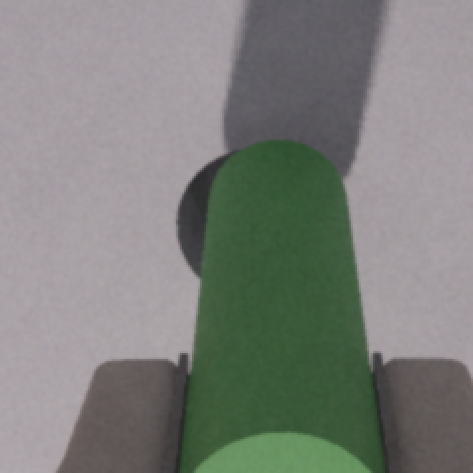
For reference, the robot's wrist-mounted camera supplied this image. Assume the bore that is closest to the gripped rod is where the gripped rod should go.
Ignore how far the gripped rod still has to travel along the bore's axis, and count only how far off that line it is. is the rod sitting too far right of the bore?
yes
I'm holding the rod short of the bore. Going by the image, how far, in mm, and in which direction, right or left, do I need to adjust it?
1.6 mm, left
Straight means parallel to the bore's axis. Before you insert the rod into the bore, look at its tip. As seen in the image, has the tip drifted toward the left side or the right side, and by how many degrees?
The left side, 3 degrees
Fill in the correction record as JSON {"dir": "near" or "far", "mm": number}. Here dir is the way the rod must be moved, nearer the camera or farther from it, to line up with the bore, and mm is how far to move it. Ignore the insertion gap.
{"dir": "far", "mm": 4.0}
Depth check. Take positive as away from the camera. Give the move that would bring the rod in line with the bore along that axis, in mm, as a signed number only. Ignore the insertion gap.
+4.0
